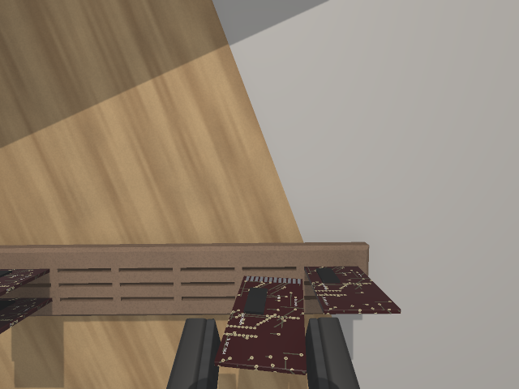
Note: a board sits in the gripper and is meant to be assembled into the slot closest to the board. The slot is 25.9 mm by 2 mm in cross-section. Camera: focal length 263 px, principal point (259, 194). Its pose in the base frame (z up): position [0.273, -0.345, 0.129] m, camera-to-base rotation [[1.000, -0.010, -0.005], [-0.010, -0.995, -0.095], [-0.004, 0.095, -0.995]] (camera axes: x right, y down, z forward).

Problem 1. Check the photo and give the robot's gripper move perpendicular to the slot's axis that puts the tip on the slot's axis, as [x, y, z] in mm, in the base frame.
[-1.2, 0.2, 0.0]
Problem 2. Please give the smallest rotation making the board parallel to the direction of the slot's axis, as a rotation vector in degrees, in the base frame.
[-9, 8, 0]
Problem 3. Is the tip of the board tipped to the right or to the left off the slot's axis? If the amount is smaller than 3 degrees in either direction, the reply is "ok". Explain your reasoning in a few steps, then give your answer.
Tip at (272, 278)
30 mm back along its center line: (265, 329)
If it were straight, that would be at (277, 317)
The difference has a component of 13.3 px to the left
At about 3.08 px/mm, that's 13.3 / 3.08 = 4.3 mm
Its rear end leans asin(4.3 / 30) = 8° that way, so its tip points to the right
Final answer: right
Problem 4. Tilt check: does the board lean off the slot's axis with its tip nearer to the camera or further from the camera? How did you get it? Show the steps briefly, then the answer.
If it were straight, the board would be seen about 23° from end-on
It's seen about 32° from end-on
Its rear end leans 32 - 23 = 9° further from the camera, so its tip points nearer to the camera
Final answer: nearer
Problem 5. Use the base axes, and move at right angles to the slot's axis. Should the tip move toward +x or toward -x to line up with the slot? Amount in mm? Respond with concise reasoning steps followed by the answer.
Move to the right ≈ -1.2 mm, along [1.00, 0.09, 0.00]
Move further from the camera ≈ -0.3 mm, along [0.09, -1.00, 0.00]
x: -1.2 × 1.0 + -0.3 × 0.09 = -1.2 mm
Final answer: 1.2 mm -x
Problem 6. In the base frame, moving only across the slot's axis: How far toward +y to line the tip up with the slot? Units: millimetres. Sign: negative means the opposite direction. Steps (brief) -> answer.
Move to the right ≈ -1.2 mm, along [1.00, 0.09, 0.00]
Move further from the camera ≈ -0.3 mm, along [0.09, -1.00, 0.00]
y: -1.2 × 0.09 + -0.3 × -1.0 = 0.2 mm
Final answer: 0.2
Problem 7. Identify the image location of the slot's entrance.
(269, 268)
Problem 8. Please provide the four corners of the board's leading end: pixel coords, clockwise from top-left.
(244, 275), (302, 278), (302, 281), (244, 278)
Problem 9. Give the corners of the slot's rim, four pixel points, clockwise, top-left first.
(242, 267), (296, 266), (296, 270), (242, 271)
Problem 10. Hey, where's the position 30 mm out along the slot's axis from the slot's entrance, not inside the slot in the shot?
(272, 300)
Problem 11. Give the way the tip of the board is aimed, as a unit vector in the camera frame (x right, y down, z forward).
[0.13, -0.25, 0.96]
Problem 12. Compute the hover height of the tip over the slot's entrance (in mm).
10.9
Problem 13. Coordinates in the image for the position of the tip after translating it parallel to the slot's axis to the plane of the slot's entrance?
(271, 269)
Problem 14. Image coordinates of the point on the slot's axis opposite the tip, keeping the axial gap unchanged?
(270, 278)
